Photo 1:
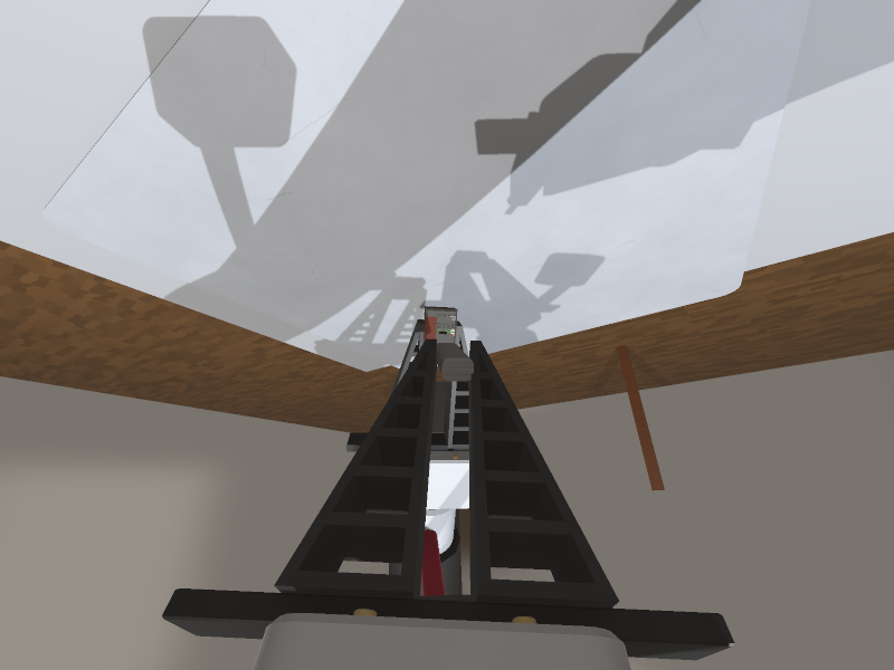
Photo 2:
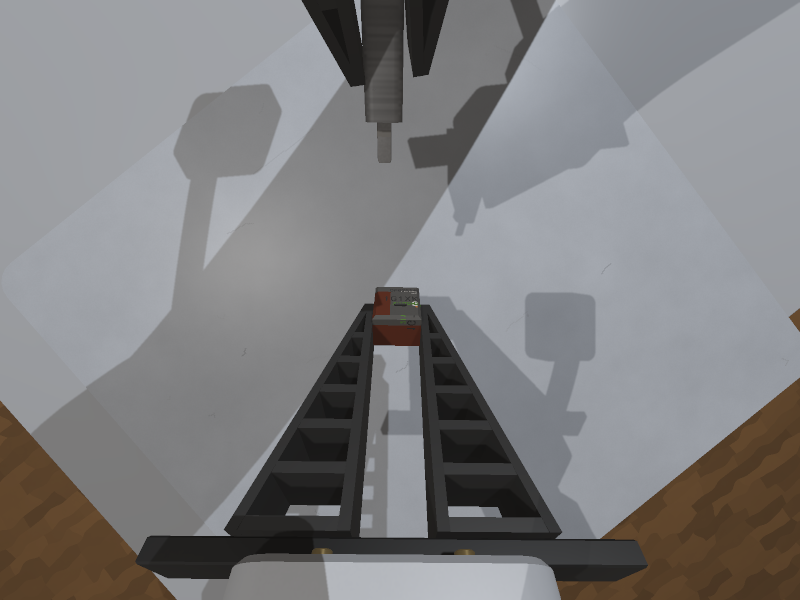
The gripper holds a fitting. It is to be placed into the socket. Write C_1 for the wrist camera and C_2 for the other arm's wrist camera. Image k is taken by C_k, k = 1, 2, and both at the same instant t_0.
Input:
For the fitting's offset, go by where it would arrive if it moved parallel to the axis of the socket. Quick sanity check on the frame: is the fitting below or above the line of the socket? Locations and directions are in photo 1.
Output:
Above
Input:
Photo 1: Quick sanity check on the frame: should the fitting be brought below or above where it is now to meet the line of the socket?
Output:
Below
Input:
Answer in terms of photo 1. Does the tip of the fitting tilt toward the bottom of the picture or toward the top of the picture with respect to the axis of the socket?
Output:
down
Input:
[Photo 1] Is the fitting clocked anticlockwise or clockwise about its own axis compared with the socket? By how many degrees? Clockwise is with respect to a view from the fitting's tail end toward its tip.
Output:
Can't tell exactly from this view: probably between 16° clockwise and 22° anticlockwise. I'd look again from closer, or from another side.
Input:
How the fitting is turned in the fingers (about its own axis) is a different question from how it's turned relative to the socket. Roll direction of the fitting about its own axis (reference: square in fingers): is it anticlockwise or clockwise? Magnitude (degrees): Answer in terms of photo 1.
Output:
Hard to tell from this view: probably between 30° clockwise and 8° anticlockwise. I'd look again from closer, or from another side.
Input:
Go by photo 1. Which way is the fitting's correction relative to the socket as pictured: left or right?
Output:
Right
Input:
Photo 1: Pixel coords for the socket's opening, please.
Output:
(442, 332)
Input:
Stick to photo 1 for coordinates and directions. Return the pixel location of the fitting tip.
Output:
(443, 347)
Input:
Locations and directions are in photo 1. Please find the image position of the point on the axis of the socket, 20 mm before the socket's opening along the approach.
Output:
(446, 337)
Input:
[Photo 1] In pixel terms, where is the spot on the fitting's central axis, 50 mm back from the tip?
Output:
(456, 367)
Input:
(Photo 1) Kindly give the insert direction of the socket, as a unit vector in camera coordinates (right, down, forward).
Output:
[-0.12, -0.16, 0.98]
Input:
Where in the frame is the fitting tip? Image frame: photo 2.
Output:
(384, 162)
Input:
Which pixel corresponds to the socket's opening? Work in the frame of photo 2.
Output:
(400, 304)
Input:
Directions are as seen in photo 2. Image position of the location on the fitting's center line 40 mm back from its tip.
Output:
(382, 17)
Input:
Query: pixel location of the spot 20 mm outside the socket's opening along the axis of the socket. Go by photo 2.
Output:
(401, 268)
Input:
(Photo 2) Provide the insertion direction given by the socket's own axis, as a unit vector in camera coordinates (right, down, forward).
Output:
[-0.02, 0.81, 0.58]
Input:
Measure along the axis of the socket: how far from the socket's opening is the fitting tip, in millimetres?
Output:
63 mm
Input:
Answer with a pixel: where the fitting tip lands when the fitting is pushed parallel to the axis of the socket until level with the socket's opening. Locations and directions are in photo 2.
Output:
(386, 303)
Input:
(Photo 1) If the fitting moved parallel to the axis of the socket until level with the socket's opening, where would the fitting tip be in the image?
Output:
(433, 330)
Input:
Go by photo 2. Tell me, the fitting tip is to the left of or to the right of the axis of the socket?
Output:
left
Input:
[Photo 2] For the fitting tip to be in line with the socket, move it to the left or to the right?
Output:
right
